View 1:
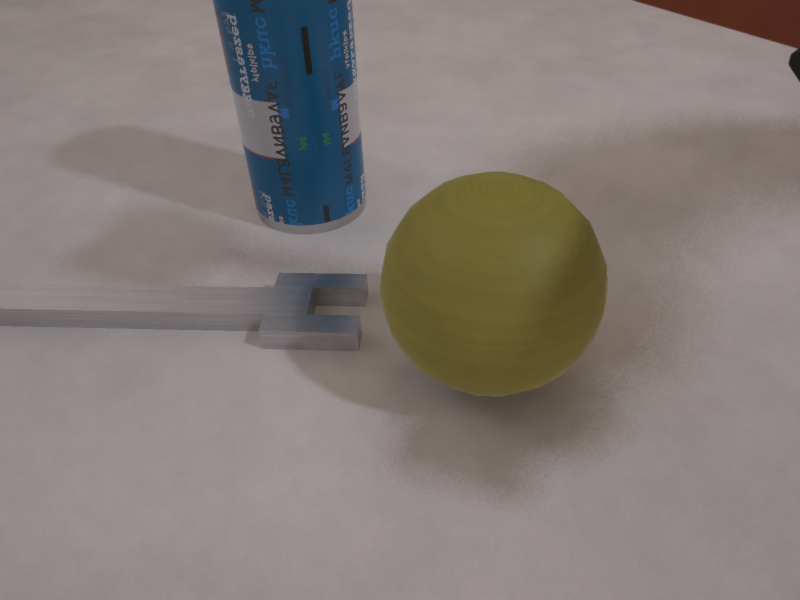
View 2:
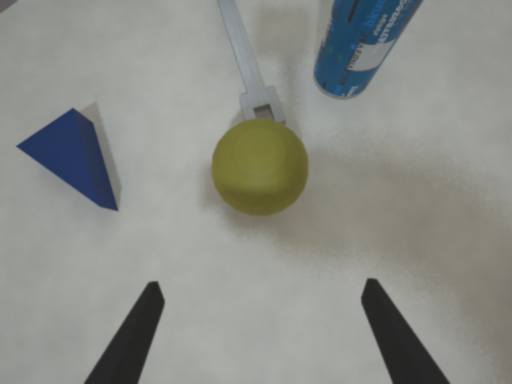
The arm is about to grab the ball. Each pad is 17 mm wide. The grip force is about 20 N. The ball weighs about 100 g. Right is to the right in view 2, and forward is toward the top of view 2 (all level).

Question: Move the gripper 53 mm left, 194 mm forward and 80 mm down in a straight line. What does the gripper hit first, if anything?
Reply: The ball
